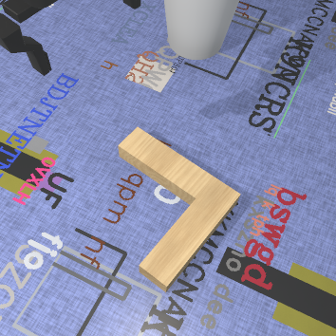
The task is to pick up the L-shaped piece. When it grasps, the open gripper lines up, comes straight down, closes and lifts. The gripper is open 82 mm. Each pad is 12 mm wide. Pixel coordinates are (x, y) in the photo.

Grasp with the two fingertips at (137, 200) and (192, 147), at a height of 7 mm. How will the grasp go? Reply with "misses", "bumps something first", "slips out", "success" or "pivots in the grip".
success
